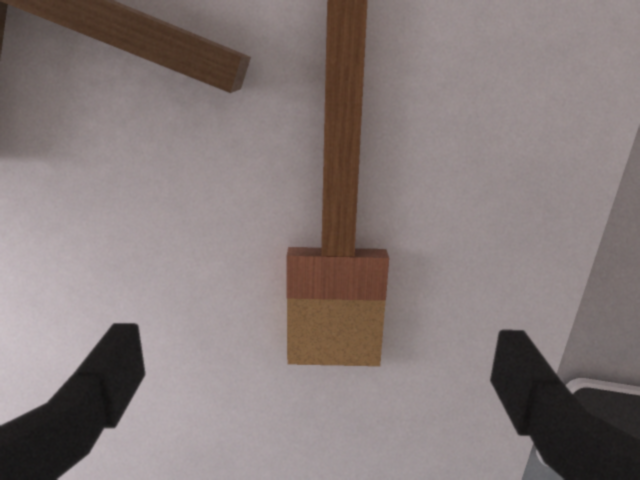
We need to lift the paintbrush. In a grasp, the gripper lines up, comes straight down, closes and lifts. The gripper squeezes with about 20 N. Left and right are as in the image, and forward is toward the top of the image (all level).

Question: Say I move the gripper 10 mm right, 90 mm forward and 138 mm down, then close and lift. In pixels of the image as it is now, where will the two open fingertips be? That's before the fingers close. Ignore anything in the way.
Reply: (246, 8) and (440, 11)

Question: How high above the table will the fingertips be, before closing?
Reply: 7 mm

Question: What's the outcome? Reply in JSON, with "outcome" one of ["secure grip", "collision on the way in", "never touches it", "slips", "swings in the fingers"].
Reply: {"outcome": "secure grip"}

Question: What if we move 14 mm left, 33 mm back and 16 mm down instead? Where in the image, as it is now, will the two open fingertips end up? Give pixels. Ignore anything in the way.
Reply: (133, 408) and (417, 413)

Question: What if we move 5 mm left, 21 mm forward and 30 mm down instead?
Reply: (153, 231) and (453, 236)

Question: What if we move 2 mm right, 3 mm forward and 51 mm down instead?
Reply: (199, 258) and (450, 263)

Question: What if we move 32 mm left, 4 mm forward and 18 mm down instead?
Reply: (53, 301) and (363, 307)
